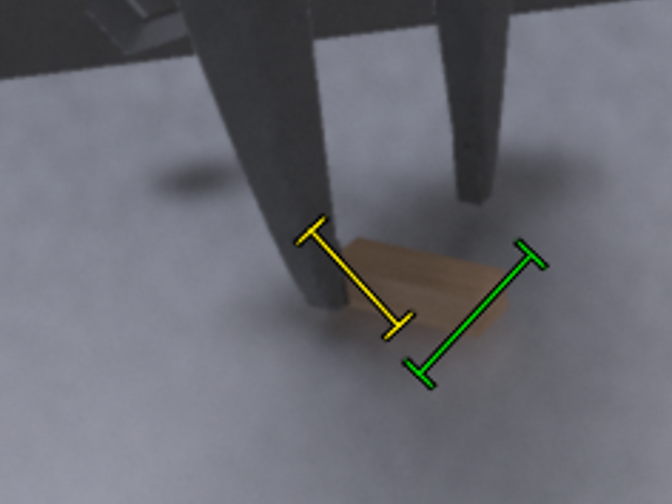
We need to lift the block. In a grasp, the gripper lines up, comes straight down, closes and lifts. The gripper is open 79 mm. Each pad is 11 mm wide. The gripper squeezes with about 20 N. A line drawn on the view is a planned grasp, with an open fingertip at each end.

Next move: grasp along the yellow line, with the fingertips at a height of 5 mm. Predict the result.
It slips out as the fingers close.
